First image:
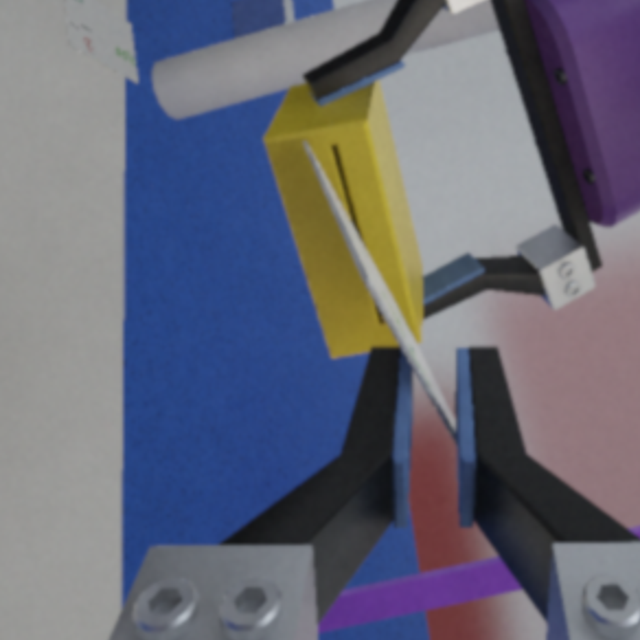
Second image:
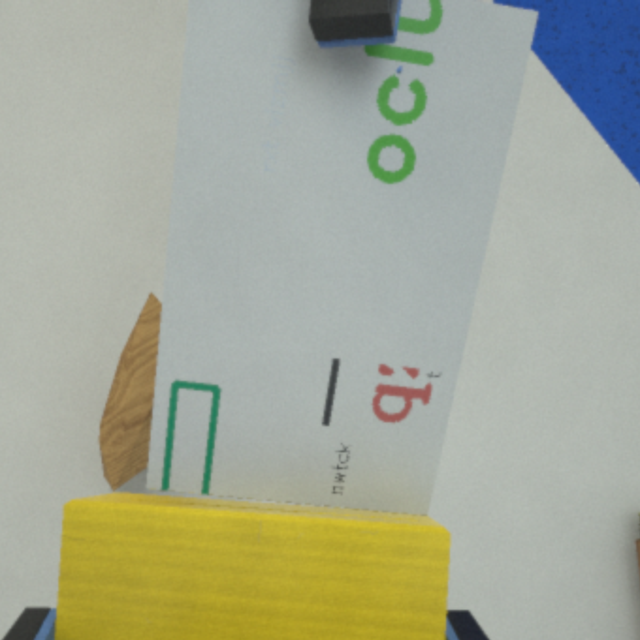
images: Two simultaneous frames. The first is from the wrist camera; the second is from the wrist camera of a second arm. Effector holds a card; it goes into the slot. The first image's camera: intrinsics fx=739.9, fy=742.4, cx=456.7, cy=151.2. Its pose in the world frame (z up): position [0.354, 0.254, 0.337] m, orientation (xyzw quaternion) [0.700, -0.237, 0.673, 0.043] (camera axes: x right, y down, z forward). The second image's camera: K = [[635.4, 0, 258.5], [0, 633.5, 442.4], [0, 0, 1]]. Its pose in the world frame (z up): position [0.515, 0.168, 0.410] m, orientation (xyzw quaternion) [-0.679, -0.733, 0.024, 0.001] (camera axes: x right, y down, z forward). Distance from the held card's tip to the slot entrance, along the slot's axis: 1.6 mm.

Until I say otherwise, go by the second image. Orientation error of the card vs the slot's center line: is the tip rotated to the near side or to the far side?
Far side

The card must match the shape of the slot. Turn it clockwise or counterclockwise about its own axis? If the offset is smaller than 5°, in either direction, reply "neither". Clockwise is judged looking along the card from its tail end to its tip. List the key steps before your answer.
Across its tip, its midline runs from [153, 489] to [419, 515]
Matched to the slot, that would run from [159, 479] to [425, 527]
So it's rolled about 13° counterclockwise
=> Clockwise

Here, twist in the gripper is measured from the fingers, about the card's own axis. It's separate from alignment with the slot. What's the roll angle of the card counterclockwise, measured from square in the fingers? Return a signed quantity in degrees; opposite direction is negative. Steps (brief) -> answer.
Across its tip, its midline runs from [153, 489] to [419, 515]
Square in the fingers, that would run from [171, 471] to [425, 538]
So it's rolled about 26° counterclockwise
=> +26

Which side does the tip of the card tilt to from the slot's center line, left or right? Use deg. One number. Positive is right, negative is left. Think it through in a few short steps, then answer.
Tip at [289, 502]
50 mm back along its center line: [332, 227]
If it were straight, that would be at [305, 241]
The difference has a component of 23.1 px right
At about 5.58 px/mm, that's 23.1 / 5.58 = 4.1 mm
Its tail end leans asin(4.1 / 50) = 5° that way, so its tip points left
=> -5

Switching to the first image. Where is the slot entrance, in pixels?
[358, 240]

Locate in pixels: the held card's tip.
[353, 230]

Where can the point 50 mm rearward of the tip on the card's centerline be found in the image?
[395, 316]

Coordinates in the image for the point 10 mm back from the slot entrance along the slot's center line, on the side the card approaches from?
[355, 260]

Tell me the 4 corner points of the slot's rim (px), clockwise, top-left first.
[331, 149], [337, 148], [383, 321], [378, 322]

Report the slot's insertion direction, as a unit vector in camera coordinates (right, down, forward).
[-0.04, -0.40, 0.92]

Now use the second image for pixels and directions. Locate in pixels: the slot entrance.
[269, 509]

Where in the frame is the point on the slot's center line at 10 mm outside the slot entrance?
[272, 457]

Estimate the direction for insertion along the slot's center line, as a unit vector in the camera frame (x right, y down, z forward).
[-0.06, 1.00, -0.02]

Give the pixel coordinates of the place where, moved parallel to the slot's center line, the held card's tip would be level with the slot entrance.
[289, 510]

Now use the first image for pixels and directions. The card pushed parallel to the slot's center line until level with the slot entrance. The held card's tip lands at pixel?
[354, 227]
